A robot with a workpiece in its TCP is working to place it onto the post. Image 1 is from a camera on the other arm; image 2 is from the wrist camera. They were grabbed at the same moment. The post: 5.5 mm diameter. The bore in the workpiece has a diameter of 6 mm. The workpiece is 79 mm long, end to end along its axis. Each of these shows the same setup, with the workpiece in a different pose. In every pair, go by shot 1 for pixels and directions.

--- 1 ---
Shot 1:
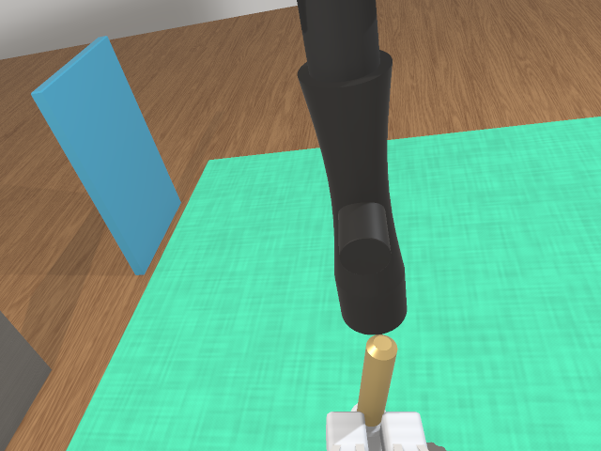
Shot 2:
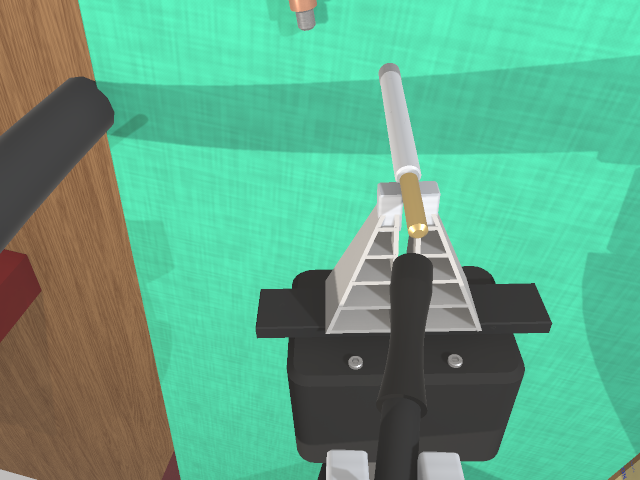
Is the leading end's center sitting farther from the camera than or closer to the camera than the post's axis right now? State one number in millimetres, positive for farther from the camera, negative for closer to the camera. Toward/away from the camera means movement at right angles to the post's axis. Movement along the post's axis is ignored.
-2.1

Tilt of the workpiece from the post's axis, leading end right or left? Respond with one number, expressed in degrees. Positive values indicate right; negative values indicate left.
10
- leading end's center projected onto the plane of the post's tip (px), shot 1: [367, 349]

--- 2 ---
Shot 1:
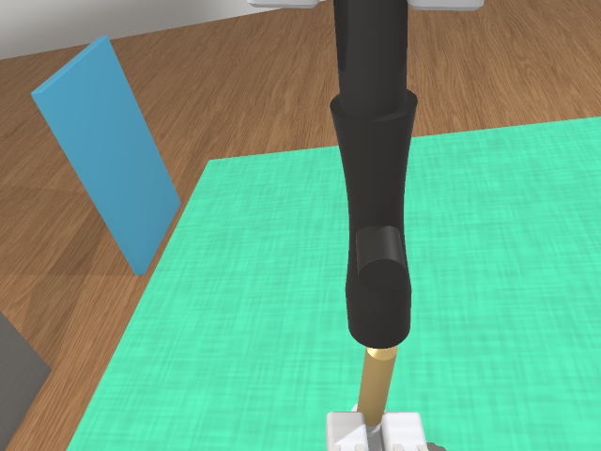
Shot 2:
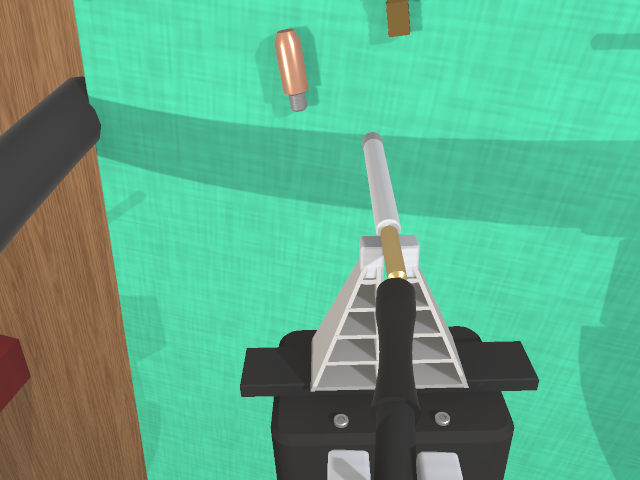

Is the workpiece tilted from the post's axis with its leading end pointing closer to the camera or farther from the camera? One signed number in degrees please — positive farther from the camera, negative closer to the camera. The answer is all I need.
0

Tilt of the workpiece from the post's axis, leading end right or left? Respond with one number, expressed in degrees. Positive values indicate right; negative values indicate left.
7
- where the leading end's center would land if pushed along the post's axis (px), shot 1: [376, 342]

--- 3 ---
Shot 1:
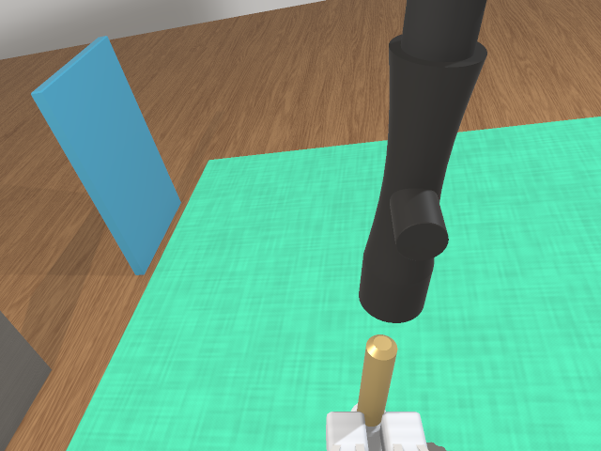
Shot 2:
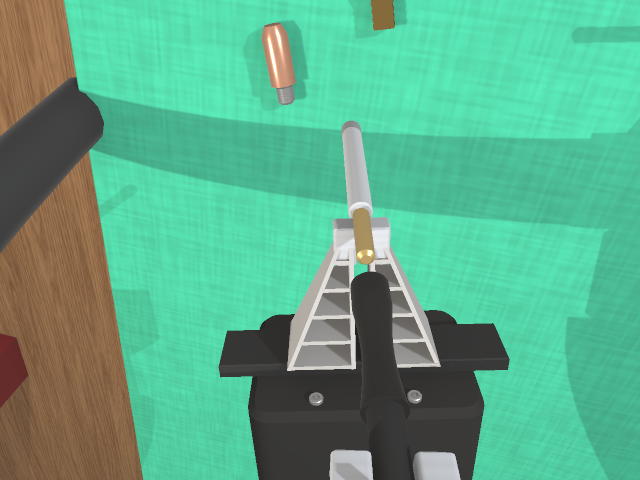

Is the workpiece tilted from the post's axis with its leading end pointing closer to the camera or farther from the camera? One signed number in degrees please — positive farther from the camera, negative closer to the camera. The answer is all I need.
0

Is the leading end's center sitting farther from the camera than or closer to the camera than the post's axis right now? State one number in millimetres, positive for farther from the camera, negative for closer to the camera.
0.0

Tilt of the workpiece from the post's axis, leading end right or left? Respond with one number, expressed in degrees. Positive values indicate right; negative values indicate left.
0
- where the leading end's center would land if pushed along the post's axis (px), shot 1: [383, 343]
